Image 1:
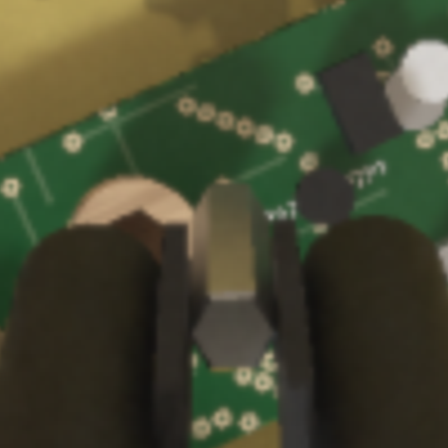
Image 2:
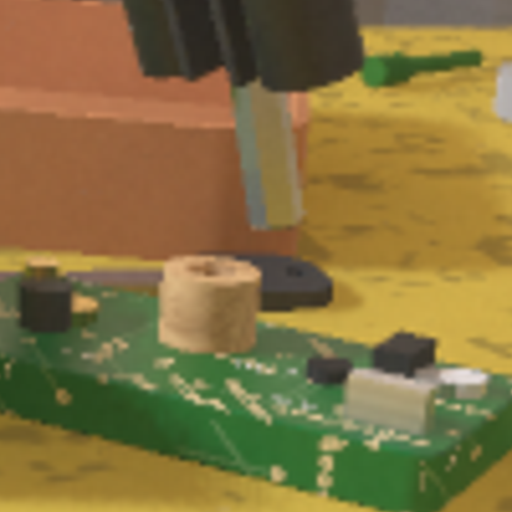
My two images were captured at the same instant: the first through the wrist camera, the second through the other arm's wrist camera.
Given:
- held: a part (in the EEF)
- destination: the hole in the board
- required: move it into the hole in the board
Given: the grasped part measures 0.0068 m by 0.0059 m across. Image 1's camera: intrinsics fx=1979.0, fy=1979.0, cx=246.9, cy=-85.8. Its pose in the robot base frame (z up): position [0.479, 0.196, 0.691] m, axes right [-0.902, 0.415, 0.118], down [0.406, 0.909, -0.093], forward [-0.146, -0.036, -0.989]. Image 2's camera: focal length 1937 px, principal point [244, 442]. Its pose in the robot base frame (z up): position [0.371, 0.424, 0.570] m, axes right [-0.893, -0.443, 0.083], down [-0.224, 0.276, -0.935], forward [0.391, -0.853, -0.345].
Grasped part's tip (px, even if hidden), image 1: [229, 215]
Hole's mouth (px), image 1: [136, 246]
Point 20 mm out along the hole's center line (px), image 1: [151, 264]
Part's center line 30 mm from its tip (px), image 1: [232, 320]
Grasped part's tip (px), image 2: [277, 223]
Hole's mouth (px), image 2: [212, 269]
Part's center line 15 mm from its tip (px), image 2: [260, 103]
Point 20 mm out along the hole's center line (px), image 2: [225, 110]
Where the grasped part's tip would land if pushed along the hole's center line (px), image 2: [272, 283]
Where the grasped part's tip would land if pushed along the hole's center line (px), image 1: [220, 210]
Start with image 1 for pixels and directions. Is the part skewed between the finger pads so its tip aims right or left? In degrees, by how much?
0°
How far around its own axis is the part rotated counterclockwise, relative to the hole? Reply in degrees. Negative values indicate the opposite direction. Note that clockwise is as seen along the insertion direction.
-22
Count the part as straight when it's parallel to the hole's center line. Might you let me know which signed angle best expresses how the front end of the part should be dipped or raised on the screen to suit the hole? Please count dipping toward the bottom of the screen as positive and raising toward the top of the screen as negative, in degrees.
+12°
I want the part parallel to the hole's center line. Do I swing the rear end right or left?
Right
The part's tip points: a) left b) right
b
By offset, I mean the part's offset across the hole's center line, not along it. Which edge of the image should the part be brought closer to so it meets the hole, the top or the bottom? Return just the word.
bottom
